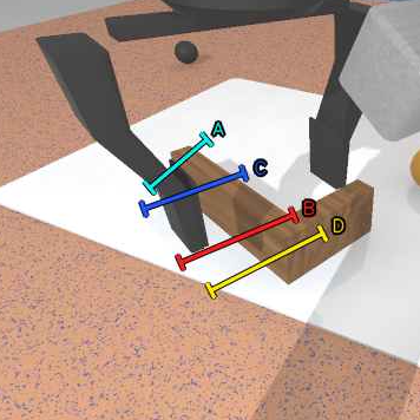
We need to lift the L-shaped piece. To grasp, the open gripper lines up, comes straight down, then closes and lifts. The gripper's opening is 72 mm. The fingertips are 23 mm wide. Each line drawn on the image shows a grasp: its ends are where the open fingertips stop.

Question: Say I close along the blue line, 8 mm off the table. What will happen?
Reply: It's held firmly, and lifts cleanly.
